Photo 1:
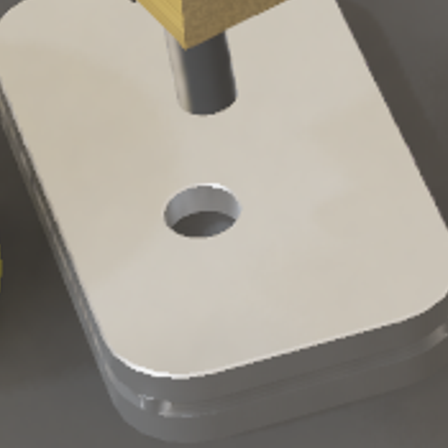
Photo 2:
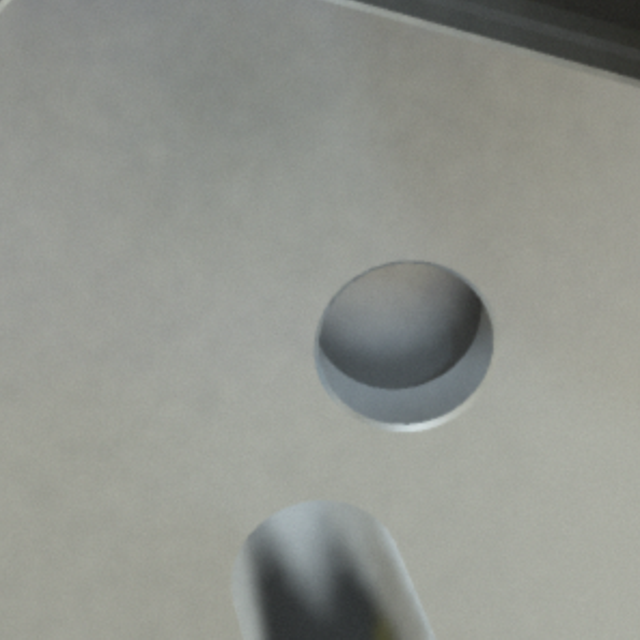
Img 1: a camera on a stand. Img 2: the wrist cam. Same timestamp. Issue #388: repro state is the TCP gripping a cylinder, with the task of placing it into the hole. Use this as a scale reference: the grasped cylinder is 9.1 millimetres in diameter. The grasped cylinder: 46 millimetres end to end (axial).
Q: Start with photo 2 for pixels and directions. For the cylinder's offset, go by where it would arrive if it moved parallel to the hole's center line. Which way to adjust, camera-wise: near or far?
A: Far.

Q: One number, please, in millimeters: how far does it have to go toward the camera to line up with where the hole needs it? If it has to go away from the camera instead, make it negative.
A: -3 mm

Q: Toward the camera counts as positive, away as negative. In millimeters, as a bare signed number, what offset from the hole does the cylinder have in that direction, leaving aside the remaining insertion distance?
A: 3

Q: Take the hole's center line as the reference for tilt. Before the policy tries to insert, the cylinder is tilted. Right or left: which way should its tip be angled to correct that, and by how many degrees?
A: Right, 5 degrees

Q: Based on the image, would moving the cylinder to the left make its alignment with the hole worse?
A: Yes

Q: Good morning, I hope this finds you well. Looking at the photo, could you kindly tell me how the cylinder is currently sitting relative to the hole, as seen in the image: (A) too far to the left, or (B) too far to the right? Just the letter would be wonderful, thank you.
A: A

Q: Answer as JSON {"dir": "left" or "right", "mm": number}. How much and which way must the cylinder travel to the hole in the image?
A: {"dir": "right", "mm": 8}
